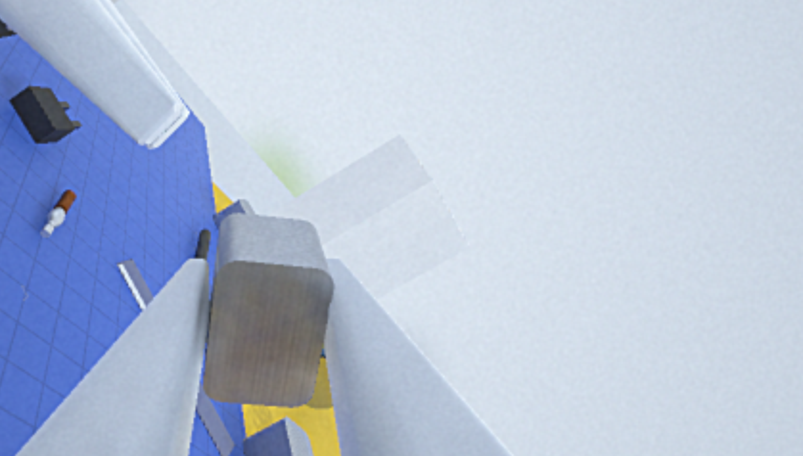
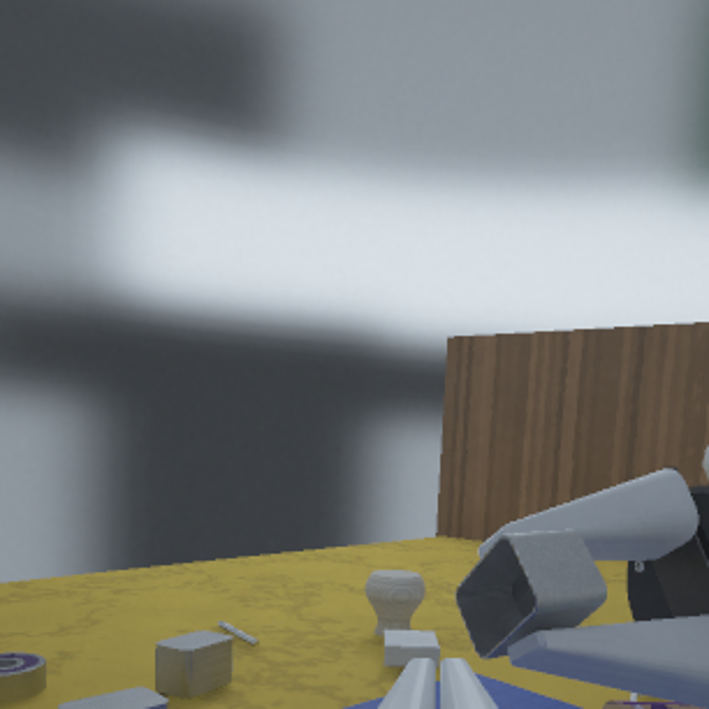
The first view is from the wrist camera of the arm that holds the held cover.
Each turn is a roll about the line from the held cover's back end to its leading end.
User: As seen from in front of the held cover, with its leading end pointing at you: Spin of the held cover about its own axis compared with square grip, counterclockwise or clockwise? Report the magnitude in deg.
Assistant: counterclockwise, 7.9°
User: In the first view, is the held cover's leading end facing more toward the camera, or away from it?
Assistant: away
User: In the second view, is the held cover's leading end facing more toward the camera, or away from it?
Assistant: toward
